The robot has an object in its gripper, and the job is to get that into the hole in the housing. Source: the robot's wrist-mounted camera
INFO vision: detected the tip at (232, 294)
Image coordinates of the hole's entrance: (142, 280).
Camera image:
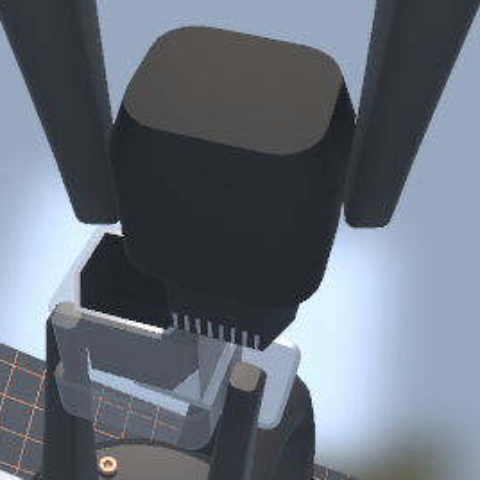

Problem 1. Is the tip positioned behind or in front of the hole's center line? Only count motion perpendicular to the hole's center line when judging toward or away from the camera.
in front

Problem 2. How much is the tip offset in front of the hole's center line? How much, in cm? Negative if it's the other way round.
0.7

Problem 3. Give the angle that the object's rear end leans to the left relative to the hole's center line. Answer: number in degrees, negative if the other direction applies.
1

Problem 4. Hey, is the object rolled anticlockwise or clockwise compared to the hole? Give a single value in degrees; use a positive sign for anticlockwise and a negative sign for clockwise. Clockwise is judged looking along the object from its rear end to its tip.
1

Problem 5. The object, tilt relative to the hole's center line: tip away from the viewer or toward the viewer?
away

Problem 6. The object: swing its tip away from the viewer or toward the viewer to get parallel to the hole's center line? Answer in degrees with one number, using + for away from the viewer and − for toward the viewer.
-10
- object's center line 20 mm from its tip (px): (233, 197)
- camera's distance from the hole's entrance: 11.4 cm
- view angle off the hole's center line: 44°
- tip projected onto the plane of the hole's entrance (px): (232, 311)
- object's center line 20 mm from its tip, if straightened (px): (234, 177)
